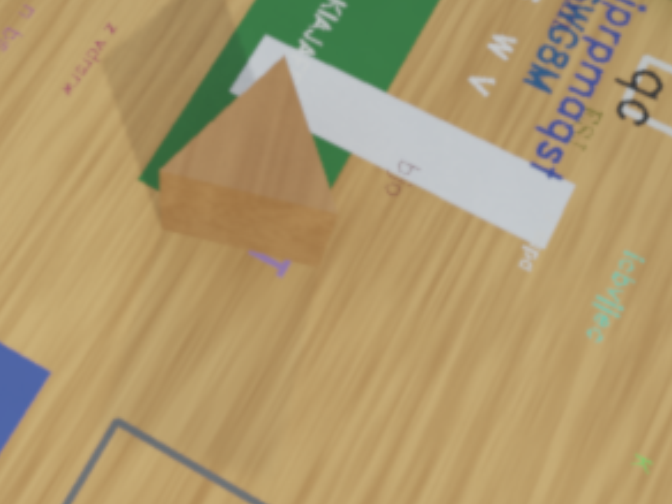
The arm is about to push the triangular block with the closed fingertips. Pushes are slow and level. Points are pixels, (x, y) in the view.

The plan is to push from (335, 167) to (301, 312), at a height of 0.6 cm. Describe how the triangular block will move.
It slides, and turns clockwise by about 25° (seen from above).
